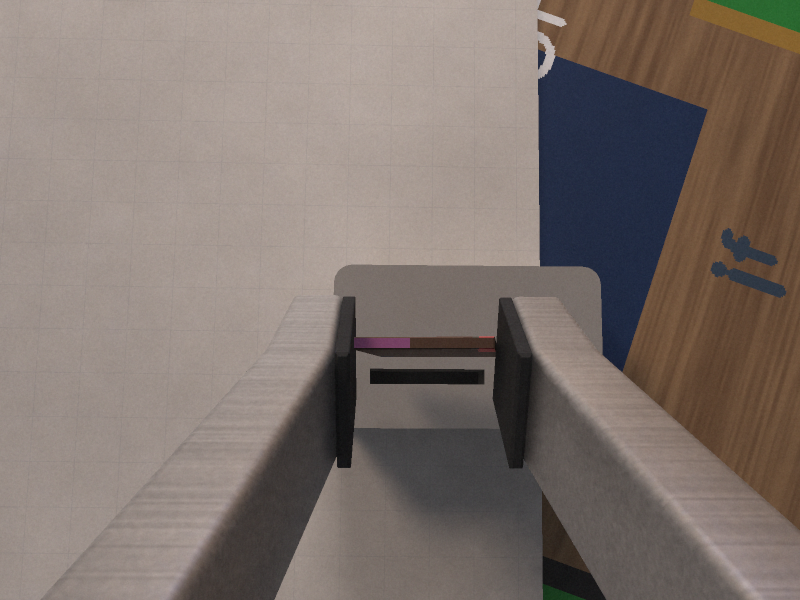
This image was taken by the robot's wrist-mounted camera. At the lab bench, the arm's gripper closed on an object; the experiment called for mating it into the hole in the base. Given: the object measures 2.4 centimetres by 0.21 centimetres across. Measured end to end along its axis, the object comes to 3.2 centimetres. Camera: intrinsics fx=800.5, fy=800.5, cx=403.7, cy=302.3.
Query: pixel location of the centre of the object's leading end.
(439, 351)
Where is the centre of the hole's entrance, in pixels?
(427, 376)
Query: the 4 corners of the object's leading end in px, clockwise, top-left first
(381, 347), (497, 346), (497, 356), (381, 357)
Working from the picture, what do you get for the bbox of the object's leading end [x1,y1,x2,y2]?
[381, 346, 497, 357]
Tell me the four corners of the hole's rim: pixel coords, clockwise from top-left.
(369, 368), (484, 369), (484, 384), (369, 383)
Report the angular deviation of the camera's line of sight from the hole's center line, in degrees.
4
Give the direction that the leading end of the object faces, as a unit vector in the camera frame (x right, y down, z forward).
[0.13, 0.11, 0.99]
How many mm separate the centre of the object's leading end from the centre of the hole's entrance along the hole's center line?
Hard to tell when looking along the axis: probably 1 to 20 mm. A look from the side would help.
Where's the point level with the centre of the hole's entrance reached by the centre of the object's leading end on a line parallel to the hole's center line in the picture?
(436, 355)
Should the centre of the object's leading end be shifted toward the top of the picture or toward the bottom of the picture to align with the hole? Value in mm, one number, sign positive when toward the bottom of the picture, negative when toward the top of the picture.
4.7
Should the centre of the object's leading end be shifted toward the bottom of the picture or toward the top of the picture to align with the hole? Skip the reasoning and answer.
down
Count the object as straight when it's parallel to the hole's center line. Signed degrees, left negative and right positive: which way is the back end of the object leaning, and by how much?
-9°
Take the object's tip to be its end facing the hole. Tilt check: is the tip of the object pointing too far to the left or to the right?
right
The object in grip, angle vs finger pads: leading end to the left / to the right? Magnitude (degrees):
9° right
